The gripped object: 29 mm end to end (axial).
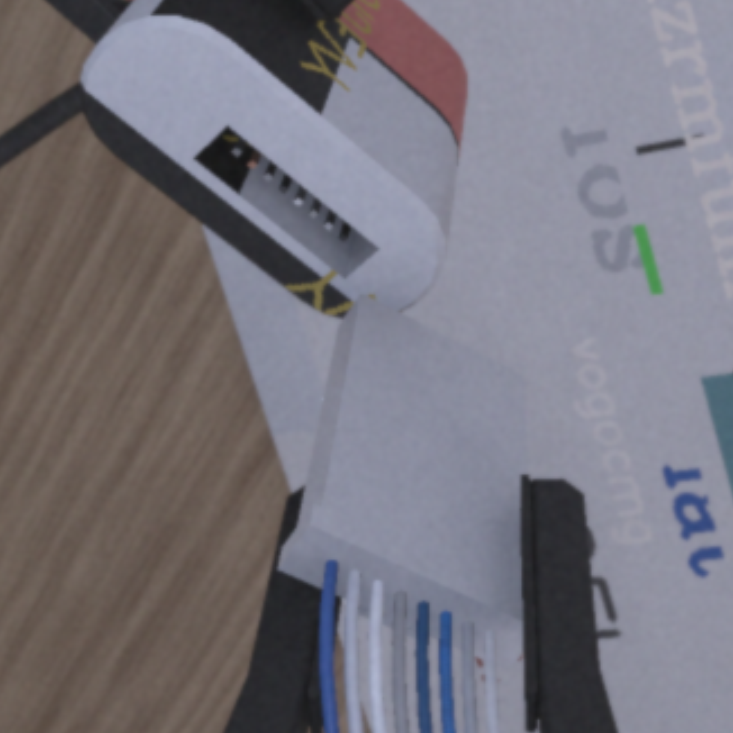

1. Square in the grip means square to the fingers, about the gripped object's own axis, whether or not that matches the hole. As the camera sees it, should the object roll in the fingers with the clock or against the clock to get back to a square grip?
against the clock
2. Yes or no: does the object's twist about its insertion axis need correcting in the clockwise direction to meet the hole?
Yes
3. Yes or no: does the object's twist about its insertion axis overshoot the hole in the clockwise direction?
No
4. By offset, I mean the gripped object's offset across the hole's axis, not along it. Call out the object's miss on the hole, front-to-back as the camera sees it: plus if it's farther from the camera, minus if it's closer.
+11.0 mm
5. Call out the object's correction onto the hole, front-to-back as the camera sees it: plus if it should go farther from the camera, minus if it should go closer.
-11.0 mm
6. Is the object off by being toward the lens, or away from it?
Away from the lens, 11.0 mm.
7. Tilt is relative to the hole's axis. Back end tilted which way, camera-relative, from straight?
Toward the camera.
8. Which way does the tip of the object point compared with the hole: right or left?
Left
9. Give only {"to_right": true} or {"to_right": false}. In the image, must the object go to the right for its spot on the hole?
{"to_right": false}
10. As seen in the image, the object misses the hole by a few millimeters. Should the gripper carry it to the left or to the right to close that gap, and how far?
To the left, 17.3 mm
